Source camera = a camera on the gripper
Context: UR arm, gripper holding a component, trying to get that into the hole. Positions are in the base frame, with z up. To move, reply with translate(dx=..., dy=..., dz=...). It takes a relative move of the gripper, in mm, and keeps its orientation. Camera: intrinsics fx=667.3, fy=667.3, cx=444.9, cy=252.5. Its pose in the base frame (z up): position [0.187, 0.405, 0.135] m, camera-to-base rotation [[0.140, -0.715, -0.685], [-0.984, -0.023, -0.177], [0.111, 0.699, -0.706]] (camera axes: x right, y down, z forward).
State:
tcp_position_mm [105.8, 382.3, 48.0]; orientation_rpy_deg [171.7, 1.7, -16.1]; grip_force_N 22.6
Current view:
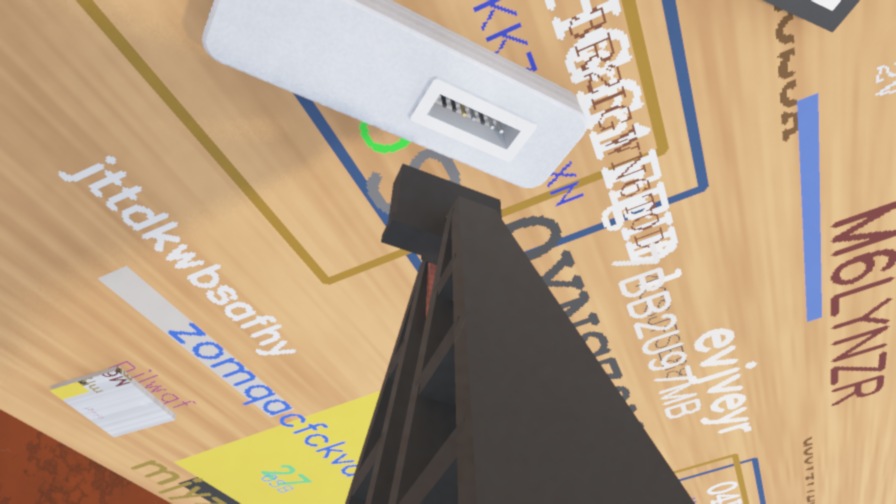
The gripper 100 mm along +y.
translate(dx=0.0, dy=100.0, dz=0.0)
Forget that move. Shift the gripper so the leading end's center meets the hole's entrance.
translate(dx=0.1, dy=-8.9, dz=-24.1)
